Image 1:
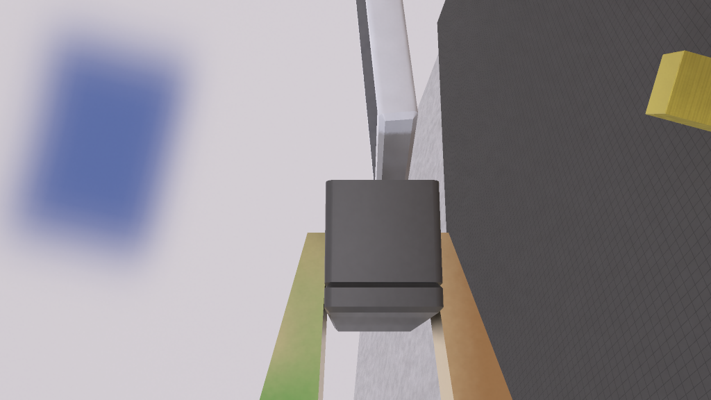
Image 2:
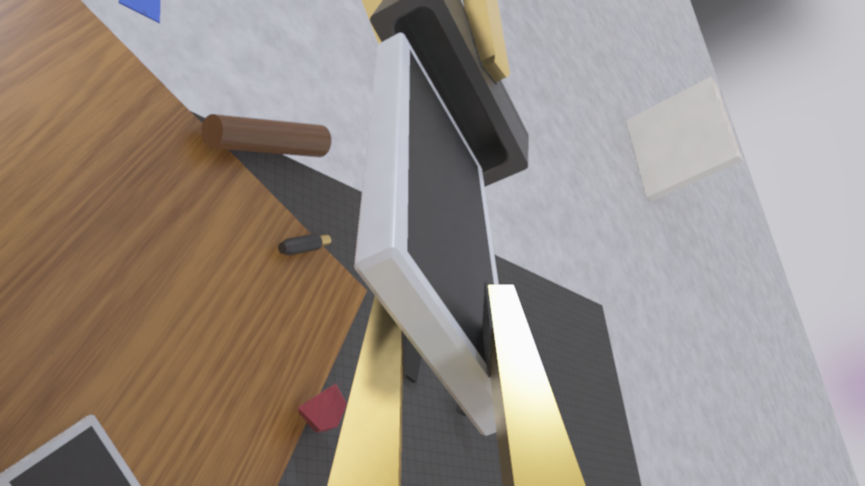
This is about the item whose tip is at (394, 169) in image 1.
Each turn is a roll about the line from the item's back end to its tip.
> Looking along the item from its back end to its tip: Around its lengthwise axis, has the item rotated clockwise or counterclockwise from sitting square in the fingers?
counterclockwise
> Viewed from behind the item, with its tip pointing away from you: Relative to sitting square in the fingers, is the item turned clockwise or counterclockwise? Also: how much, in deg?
counterclockwise, 29°
